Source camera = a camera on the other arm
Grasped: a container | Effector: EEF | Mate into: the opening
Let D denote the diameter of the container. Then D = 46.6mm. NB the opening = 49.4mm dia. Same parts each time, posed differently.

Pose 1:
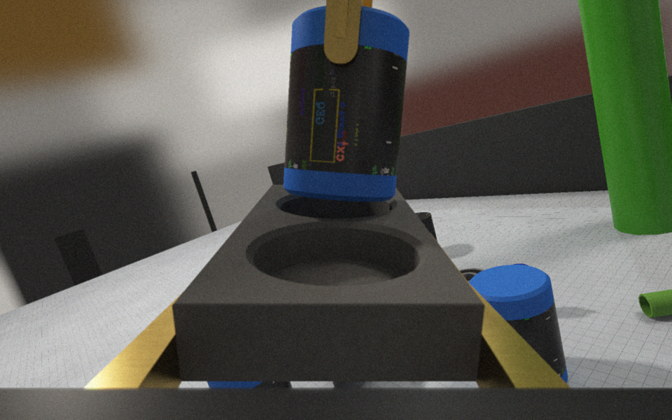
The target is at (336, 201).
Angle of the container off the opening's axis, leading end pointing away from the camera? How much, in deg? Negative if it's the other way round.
-8
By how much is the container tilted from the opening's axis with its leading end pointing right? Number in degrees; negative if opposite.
-4
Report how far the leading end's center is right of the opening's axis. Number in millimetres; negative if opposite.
1
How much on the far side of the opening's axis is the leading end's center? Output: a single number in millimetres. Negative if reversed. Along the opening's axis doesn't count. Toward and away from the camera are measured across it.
-8
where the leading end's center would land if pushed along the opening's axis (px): (338, 206)
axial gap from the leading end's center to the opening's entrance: 5 mm

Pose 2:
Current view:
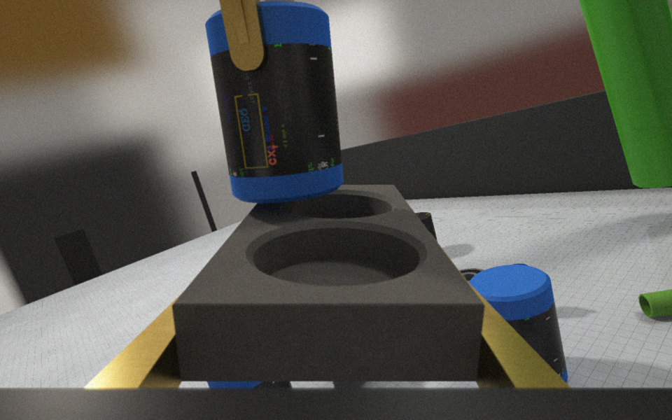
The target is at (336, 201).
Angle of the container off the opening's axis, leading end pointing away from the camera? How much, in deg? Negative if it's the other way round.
-1
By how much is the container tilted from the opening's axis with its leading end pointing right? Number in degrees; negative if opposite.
5
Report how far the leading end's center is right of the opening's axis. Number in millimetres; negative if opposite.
-20
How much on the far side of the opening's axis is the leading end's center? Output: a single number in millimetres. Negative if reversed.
-5
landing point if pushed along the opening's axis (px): (289, 205)
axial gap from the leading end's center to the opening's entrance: 6 mm

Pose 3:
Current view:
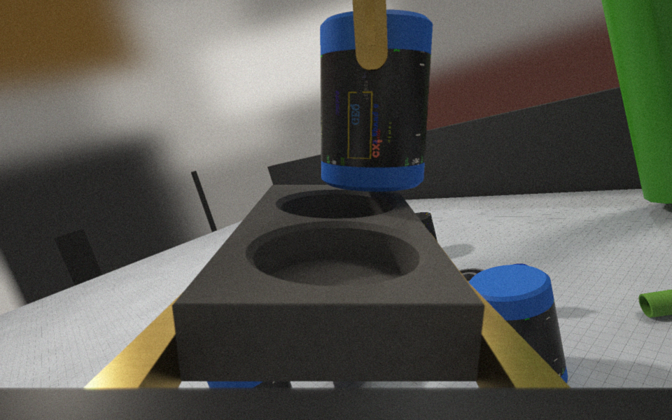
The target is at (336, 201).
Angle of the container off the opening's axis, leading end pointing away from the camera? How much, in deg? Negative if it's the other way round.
0
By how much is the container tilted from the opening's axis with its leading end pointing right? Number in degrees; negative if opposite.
0
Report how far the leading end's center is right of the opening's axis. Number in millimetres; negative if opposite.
16
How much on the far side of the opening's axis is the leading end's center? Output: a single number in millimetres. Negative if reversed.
10
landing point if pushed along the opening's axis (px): (371, 197)
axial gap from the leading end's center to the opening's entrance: 7 mm

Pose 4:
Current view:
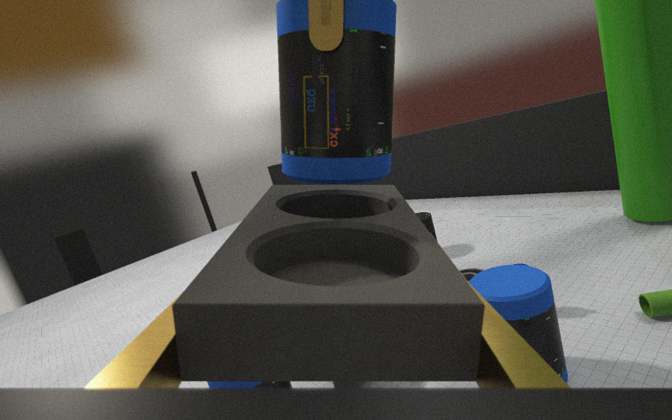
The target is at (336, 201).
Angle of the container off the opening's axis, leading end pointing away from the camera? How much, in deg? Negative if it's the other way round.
0
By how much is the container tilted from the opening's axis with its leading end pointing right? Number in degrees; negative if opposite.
0
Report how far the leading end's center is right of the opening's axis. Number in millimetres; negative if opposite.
0
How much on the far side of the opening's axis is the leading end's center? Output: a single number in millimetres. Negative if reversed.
0
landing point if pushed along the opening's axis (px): (336, 201)
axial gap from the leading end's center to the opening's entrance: 12 mm

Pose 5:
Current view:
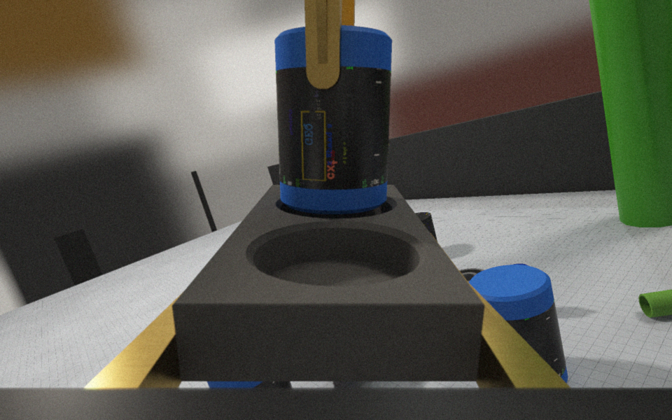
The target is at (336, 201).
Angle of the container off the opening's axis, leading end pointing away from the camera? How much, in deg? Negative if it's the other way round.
0
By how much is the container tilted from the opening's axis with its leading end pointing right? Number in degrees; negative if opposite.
0
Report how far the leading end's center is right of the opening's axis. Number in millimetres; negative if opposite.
-1
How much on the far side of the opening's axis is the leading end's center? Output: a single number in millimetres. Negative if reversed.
0
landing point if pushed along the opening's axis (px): (333, 201)
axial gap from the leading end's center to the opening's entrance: 0 mm

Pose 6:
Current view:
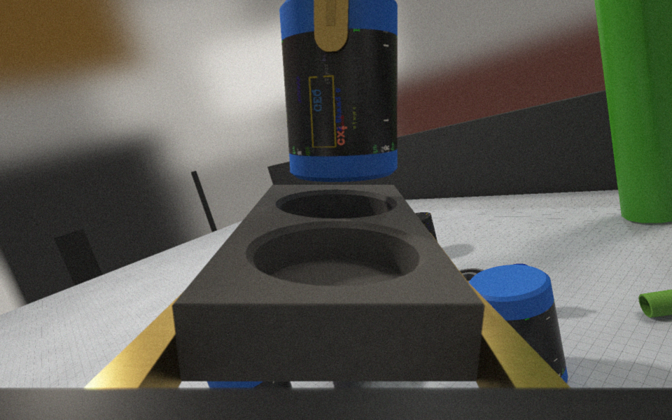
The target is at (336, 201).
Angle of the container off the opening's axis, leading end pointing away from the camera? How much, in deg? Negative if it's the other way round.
-1
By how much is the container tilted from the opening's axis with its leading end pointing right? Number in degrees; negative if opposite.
2
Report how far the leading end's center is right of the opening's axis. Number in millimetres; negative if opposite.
3
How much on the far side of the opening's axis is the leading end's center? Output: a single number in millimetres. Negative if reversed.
2
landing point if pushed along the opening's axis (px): (343, 200)
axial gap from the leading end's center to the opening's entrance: 12 mm

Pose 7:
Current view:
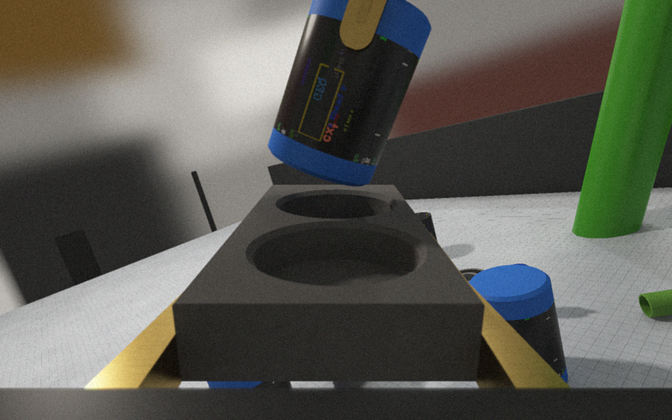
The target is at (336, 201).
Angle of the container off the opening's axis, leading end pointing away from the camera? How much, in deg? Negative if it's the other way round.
3
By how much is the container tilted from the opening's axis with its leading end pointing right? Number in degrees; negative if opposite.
-20
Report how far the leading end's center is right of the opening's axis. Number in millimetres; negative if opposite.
-8
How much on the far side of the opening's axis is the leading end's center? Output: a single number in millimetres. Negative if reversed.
1
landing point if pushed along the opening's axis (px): (318, 201)
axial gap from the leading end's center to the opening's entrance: 16 mm

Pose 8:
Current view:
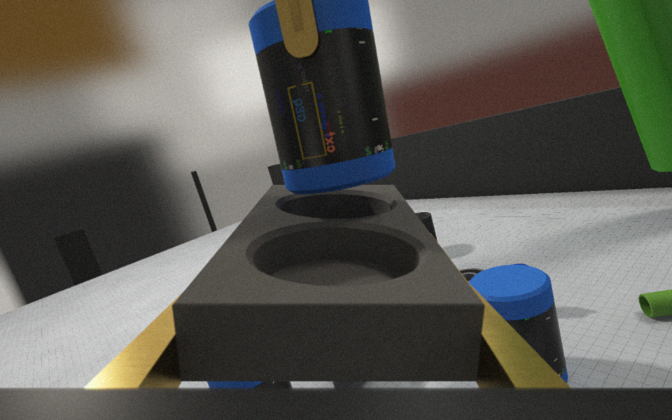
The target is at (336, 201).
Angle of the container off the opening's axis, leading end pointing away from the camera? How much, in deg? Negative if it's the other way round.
-2
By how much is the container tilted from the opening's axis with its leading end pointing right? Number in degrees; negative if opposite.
11
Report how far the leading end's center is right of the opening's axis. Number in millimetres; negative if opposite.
2
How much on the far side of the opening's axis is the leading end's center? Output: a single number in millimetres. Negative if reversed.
-5
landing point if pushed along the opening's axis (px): (341, 204)
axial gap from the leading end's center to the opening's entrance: 10 mm
